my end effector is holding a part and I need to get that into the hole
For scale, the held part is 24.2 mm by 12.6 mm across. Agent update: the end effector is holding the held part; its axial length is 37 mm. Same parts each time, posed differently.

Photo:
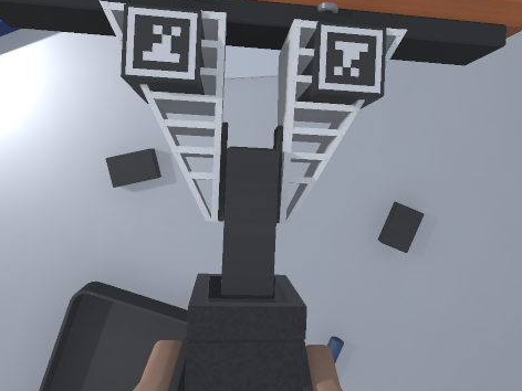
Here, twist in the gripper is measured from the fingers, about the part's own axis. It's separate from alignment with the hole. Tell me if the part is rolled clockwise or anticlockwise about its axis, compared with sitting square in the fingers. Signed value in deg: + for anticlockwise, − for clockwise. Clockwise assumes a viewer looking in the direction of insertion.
0
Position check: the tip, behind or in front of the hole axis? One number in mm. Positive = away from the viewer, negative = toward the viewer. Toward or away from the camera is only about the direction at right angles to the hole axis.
0.0
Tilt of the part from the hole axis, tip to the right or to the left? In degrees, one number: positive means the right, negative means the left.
0
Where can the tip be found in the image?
(245, 287)

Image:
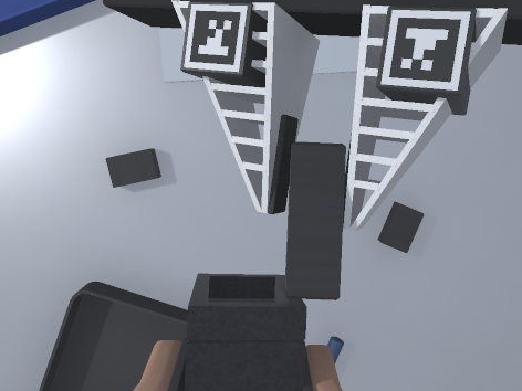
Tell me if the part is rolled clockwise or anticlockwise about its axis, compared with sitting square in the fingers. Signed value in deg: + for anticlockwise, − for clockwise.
22
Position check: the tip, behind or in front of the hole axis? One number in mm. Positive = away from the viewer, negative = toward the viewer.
-5.2
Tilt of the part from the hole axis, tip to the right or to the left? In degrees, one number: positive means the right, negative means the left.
0
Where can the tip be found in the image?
(309, 288)

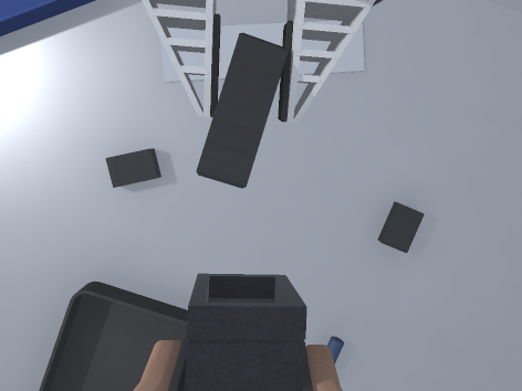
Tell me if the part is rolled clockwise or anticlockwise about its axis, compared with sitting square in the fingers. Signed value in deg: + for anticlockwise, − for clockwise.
0
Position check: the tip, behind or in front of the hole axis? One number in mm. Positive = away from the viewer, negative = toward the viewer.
1.2
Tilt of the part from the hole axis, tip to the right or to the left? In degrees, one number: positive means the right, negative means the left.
-15
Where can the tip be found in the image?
(221, 181)

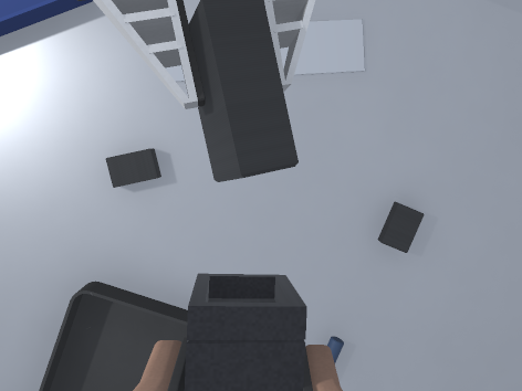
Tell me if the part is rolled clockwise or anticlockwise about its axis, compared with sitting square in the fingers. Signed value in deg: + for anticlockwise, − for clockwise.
11
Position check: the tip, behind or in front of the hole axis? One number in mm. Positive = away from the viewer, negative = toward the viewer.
-19.9
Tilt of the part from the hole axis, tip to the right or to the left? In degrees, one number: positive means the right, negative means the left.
15
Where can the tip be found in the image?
(253, 175)

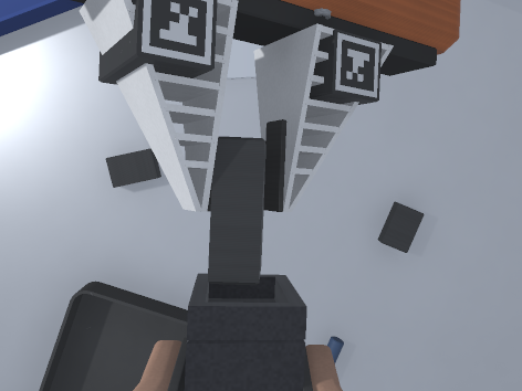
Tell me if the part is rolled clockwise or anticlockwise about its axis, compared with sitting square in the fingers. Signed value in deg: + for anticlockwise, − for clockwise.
-32
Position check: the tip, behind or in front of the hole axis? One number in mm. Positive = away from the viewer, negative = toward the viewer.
2.3
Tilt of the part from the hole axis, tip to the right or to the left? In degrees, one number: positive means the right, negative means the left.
0
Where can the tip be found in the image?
(236, 275)

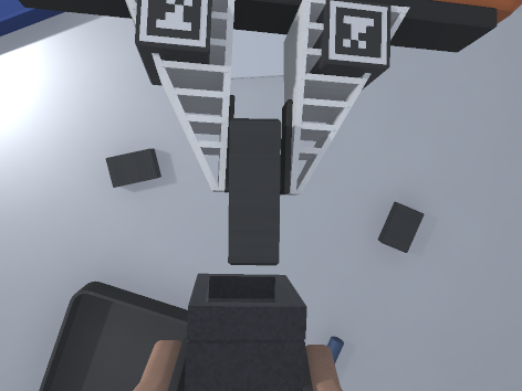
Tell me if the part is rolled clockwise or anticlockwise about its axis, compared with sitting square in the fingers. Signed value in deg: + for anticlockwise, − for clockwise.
-9
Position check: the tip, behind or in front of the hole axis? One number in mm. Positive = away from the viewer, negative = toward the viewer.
2.6
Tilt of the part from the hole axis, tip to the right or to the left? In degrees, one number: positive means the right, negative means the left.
2
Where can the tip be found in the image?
(256, 257)

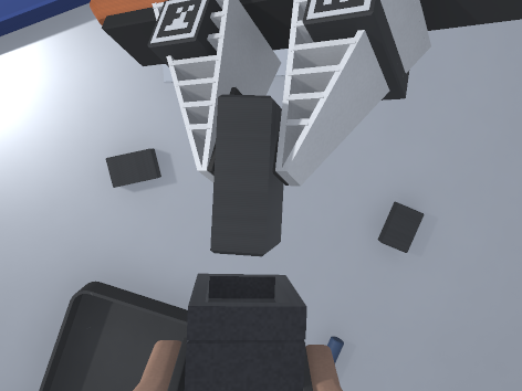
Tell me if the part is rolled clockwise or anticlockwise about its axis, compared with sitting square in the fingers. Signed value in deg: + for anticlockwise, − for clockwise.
20
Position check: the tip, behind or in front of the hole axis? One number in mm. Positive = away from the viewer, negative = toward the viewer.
-7.3
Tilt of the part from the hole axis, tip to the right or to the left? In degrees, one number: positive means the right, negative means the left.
0
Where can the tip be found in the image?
(248, 248)
